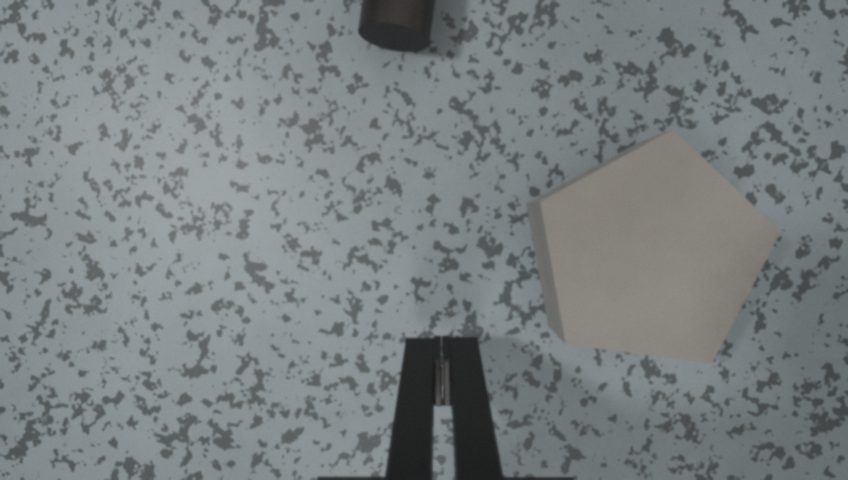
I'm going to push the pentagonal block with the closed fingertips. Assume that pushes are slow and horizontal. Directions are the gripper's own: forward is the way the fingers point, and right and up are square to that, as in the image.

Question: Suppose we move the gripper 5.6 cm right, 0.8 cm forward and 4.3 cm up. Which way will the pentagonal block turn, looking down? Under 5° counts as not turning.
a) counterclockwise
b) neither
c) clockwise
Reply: c

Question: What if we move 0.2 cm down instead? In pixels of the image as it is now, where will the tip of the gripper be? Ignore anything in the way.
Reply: [442, 363]

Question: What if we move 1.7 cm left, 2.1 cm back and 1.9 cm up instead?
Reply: [371, 325]
